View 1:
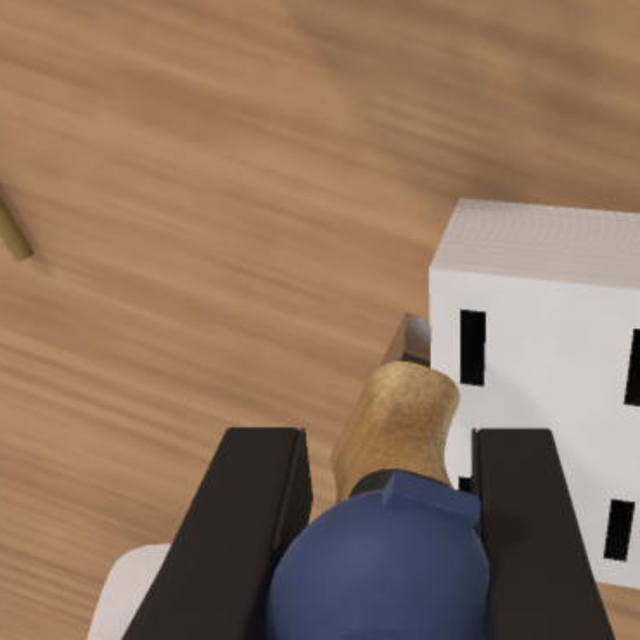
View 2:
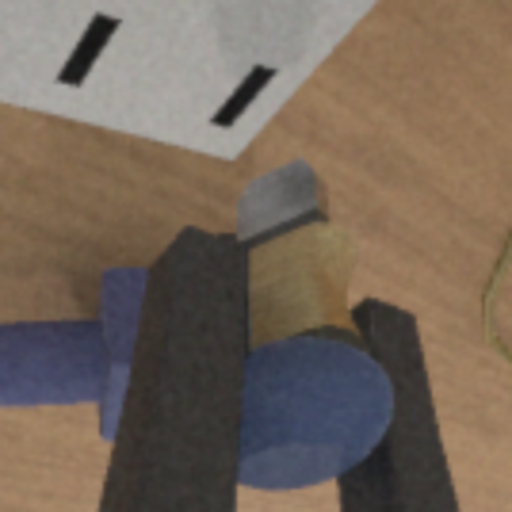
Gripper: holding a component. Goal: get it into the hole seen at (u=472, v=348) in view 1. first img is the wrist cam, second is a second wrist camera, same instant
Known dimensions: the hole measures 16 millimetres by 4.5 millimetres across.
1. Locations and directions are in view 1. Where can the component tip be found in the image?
(401, 339)
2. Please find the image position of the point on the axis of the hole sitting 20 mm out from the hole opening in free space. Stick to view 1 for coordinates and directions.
(450, 425)
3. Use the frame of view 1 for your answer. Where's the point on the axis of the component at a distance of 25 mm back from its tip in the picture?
(391, 452)
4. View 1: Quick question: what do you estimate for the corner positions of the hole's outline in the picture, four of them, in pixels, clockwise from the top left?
(460, 309), (486, 311), (484, 386), (459, 383)
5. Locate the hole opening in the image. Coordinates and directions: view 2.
(242, 97)
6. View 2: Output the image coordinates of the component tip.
(279, 174)
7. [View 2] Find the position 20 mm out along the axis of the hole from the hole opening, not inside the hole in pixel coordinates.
(261, 189)
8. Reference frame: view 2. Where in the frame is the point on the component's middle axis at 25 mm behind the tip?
(285, 286)
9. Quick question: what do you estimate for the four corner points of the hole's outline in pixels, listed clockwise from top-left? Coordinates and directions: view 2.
(256, 63), (278, 71), (229, 129), (207, 122)
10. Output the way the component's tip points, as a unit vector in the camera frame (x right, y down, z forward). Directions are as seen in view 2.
[0.00, -0.81, 0.59]
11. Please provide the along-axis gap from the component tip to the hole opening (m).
0.0089
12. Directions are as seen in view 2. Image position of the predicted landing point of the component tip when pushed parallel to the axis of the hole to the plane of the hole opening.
(270, 135)
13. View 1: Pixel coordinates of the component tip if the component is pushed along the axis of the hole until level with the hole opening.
(414, 310)
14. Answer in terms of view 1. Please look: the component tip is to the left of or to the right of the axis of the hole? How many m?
0.0119 m left
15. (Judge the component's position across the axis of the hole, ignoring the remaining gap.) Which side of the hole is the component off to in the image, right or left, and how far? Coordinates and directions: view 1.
Left, 11.9 mm
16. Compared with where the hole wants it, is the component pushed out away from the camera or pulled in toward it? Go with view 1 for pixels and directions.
Pulled in
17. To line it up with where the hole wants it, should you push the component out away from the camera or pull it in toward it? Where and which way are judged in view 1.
Push out
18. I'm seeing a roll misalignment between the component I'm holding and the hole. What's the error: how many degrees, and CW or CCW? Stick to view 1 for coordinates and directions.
24° CW
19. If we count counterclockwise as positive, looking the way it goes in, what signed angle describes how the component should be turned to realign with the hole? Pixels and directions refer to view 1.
24°
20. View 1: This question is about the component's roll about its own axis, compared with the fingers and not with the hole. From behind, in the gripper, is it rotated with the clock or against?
with
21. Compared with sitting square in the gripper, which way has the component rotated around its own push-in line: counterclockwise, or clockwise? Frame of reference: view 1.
It has rotated clockwise, by 24 degrees.
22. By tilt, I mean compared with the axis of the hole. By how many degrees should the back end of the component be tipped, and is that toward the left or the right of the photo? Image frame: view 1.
11°, toward the left.
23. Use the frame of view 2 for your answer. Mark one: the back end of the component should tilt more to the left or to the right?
right
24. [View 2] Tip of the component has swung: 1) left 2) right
2
